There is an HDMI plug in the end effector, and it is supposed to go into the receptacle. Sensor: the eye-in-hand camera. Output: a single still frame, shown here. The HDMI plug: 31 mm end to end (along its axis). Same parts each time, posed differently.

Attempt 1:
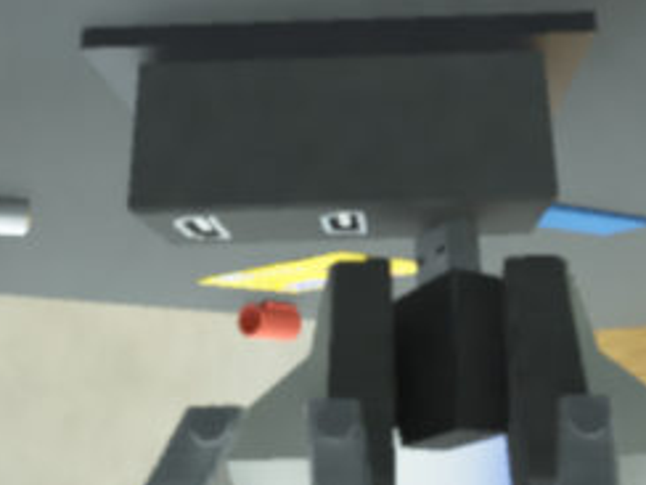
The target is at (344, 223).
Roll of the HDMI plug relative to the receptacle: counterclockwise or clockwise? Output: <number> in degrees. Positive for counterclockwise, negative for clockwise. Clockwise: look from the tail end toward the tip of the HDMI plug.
-29

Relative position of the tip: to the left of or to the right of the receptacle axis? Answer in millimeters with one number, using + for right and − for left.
15.3

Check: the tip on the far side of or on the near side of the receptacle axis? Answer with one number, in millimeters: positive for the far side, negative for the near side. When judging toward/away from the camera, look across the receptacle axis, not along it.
3.1

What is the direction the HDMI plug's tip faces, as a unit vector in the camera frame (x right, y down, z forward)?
[-0.01, -0.84, 0.55]

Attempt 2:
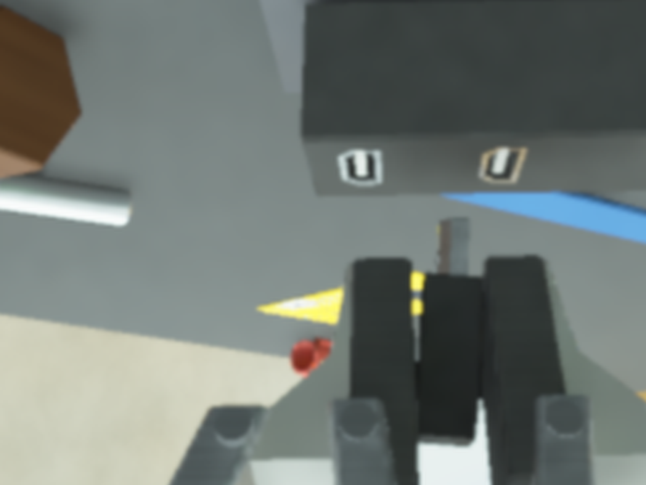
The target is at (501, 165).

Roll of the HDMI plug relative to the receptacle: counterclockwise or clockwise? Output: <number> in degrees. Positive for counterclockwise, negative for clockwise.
0

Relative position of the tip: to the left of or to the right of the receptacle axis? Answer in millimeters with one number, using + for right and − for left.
-8.2

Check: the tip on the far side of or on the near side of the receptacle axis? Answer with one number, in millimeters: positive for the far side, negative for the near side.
3.1

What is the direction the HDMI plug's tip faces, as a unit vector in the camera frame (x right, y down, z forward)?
[0.08, -0.88, 0.47]

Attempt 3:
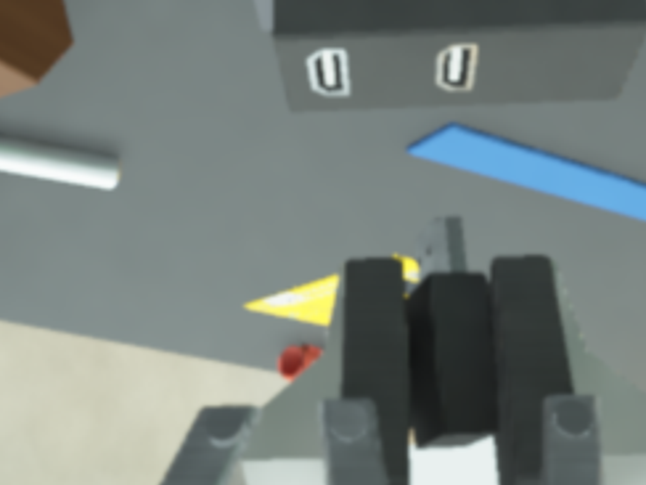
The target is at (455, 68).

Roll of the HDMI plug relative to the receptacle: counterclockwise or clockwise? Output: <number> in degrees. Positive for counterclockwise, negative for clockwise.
-13

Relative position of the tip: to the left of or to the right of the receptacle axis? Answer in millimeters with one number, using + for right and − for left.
-5.5

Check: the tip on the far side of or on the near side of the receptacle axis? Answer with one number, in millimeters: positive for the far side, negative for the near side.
-0.5

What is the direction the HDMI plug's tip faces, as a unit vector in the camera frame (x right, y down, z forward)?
[-0.06, -0.86, 0.50]

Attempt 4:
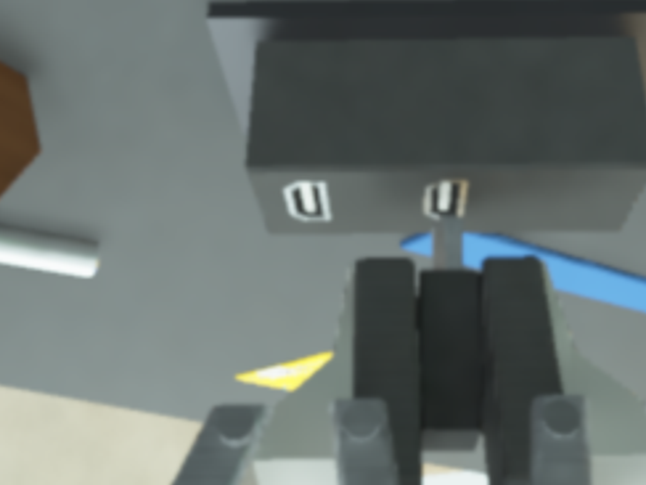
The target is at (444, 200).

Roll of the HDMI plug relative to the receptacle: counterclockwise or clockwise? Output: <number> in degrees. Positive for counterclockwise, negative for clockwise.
0

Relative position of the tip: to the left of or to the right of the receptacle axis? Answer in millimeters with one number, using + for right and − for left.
0.0

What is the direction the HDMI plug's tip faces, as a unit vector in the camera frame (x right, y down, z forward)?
[0.02, -0.83, 0.56]

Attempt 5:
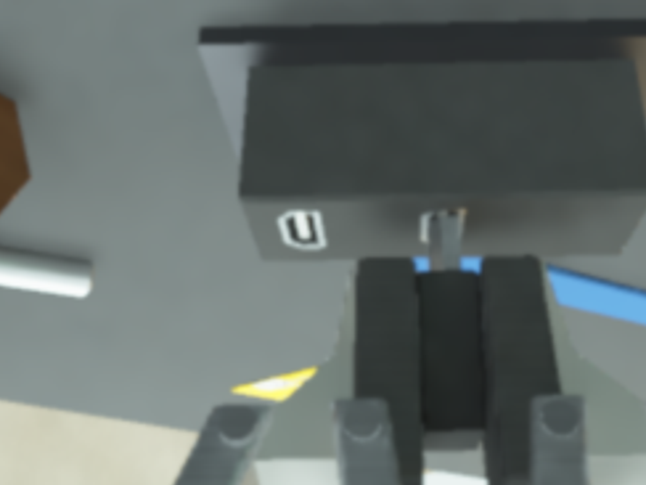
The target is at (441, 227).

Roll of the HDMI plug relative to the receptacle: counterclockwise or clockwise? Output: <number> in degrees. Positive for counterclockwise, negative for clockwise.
0

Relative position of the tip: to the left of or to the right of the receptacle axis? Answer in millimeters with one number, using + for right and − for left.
0.0

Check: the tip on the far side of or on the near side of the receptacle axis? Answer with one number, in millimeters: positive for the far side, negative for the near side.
0.0

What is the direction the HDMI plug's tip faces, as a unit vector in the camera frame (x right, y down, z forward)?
[-0.01, -0.84, 0.55]

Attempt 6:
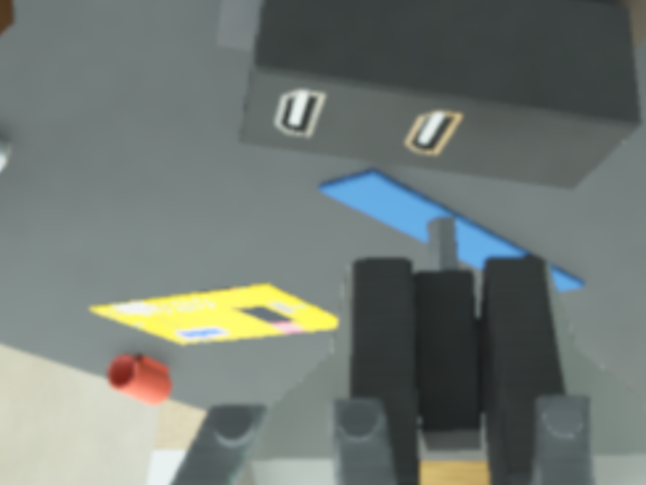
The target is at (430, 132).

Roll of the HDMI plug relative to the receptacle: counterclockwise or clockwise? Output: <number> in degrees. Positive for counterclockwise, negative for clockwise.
18

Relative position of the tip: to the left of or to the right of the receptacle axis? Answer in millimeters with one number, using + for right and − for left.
2.3

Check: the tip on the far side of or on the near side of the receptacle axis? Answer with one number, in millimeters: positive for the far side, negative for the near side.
2.4

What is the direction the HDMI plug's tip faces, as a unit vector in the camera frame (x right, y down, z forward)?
[-0.01, -0.84, 0.55]

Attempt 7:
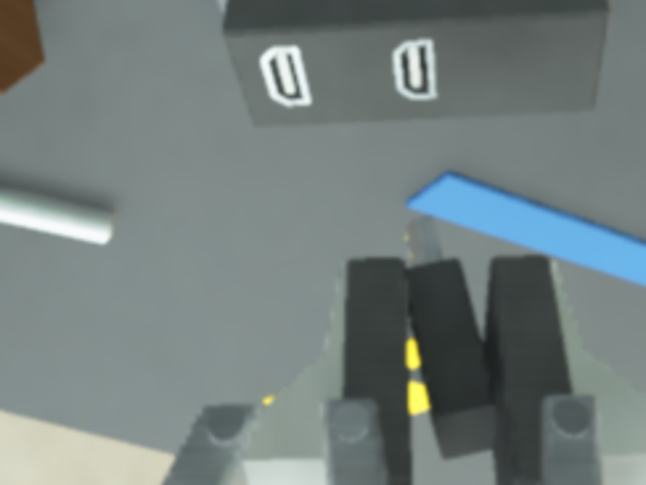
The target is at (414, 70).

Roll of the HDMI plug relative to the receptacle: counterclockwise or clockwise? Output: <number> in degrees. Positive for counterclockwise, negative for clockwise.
1

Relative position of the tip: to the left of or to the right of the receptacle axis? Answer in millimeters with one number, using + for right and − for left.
0.2

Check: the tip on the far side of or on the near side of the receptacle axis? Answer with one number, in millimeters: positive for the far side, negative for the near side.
10.1

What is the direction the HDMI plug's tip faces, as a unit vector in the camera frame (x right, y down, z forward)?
[-0.18, -0.71, 0.69]

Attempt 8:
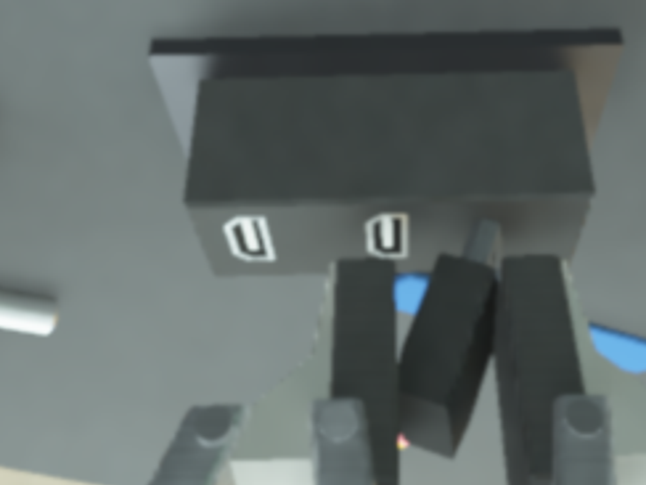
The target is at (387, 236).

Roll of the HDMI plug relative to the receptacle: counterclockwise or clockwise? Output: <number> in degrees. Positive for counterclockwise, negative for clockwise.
7

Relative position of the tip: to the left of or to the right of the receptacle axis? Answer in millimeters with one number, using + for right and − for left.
16.0

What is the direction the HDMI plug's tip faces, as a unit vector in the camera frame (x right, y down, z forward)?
[0.37, -0.66, 0.65]
